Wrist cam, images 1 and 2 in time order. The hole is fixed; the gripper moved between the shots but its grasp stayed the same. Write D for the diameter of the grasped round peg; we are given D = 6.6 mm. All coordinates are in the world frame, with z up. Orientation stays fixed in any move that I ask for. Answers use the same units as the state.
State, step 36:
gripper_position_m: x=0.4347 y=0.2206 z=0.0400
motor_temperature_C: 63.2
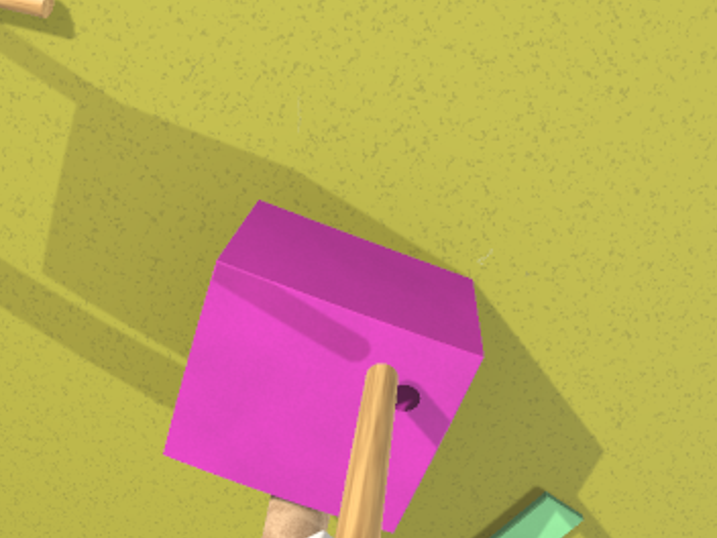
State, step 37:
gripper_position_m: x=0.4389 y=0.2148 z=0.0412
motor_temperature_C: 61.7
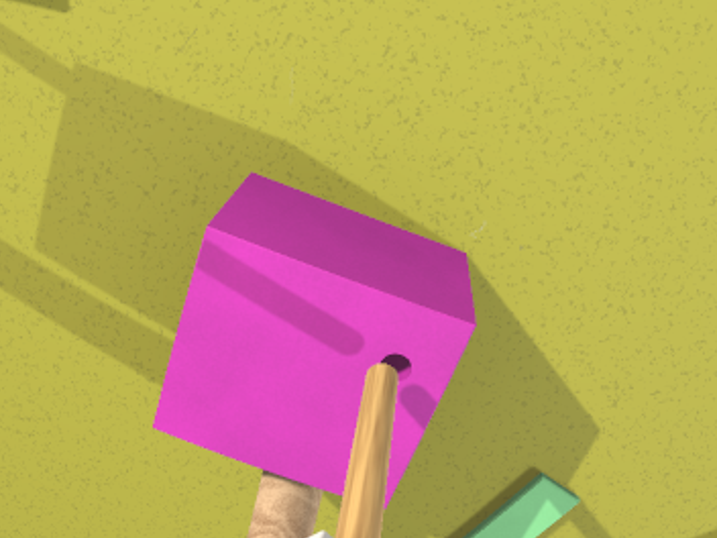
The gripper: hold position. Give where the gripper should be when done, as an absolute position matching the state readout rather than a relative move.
x=0.4389 y=0.2148 z=0.0412
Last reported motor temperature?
61.7 C
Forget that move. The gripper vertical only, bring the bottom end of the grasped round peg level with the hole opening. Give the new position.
x=0.4389 y=0.2148 z=0.0348
